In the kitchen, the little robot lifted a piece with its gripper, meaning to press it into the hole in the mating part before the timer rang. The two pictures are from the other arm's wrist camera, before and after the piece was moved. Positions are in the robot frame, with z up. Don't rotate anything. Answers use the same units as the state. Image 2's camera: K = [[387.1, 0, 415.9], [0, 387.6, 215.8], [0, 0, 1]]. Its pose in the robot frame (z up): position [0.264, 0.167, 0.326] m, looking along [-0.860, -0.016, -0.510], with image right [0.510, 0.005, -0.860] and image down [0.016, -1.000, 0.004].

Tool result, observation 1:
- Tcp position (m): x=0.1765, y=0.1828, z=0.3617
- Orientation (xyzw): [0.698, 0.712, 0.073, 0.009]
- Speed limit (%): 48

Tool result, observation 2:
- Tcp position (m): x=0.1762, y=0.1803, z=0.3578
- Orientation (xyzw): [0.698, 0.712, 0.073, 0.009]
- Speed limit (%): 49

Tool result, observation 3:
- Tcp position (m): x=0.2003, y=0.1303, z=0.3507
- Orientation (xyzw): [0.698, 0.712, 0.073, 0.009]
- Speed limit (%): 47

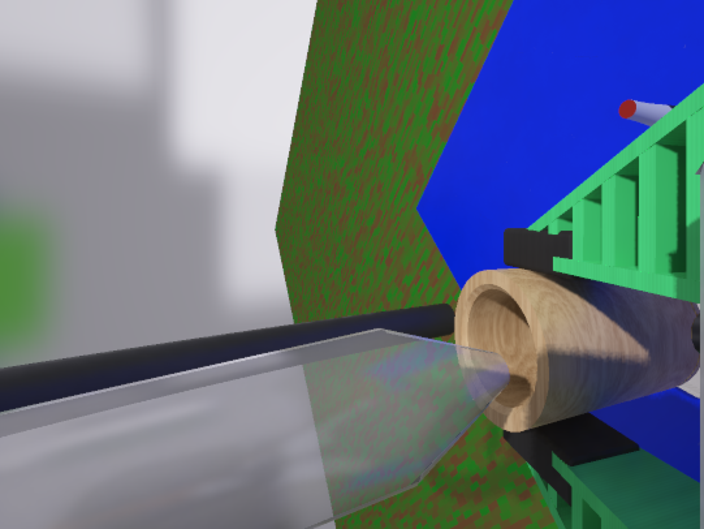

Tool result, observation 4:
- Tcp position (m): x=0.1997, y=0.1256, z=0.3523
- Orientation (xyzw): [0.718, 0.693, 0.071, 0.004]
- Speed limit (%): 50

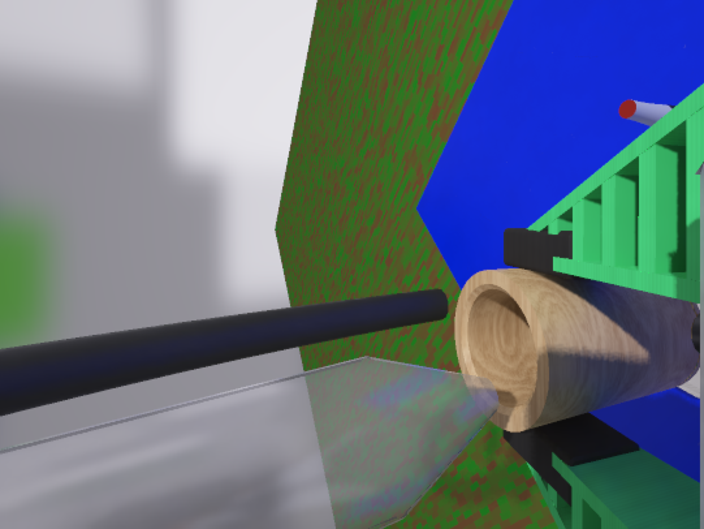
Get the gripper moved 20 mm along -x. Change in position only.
x=-0.0200, y=0.0000, z=0.0000
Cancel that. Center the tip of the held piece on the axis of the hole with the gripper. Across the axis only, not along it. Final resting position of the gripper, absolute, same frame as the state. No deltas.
x=0.1876, y=0.1292, z=0.3510
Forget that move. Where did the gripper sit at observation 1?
x=0.1765, y=0.1828, z=0.3617
